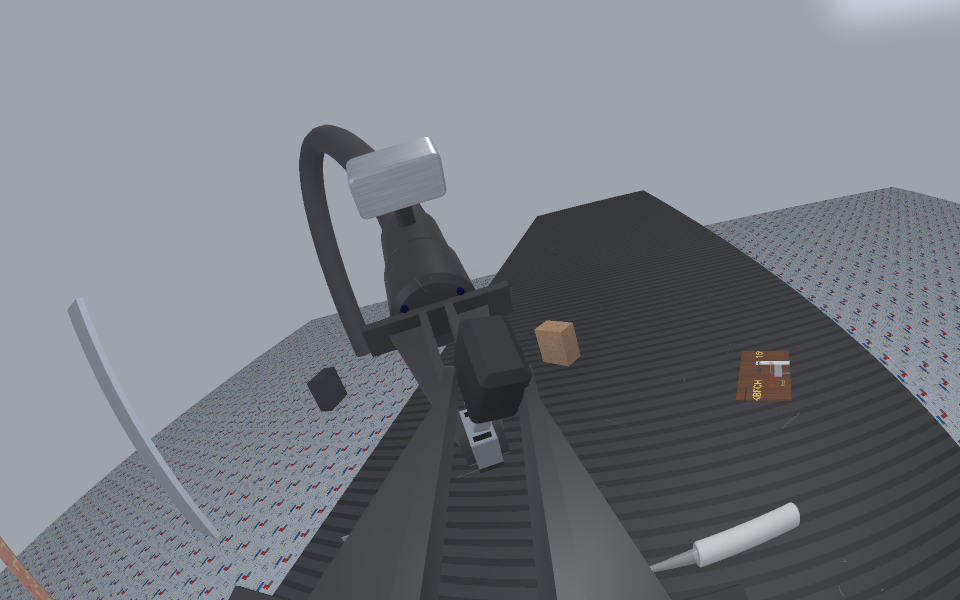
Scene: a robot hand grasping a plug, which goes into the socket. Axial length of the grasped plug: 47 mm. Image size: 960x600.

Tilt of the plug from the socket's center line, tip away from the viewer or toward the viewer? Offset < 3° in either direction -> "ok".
Away
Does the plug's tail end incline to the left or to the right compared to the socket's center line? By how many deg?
Right, 15°
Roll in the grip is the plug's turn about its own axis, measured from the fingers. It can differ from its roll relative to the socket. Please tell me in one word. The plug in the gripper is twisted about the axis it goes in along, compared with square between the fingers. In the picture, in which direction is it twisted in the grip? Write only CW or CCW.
CCW
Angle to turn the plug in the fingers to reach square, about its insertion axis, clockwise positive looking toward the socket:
+17°
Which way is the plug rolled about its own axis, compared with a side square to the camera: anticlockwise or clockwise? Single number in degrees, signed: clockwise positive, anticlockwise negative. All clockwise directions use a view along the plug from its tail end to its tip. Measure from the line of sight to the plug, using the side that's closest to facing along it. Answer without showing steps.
-30
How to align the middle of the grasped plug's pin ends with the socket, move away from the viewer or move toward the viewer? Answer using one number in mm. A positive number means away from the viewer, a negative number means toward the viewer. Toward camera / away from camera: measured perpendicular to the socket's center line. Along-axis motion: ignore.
-2
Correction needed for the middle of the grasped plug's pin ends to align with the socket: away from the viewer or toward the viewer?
Toward
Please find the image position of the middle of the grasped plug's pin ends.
[476, 416]
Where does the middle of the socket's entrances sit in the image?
[477, 424]
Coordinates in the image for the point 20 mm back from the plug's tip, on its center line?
[483, 389]
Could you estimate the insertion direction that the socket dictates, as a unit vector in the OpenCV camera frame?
[0.15, 0.77, 0.62]
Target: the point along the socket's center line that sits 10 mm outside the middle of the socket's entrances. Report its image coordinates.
[473, 410]
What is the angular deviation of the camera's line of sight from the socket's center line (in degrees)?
34°
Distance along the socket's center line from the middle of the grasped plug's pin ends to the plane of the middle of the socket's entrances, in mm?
3 mm
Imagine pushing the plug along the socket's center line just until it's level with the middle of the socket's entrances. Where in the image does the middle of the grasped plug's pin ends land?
[477, 420]
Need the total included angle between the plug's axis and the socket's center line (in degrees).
18°
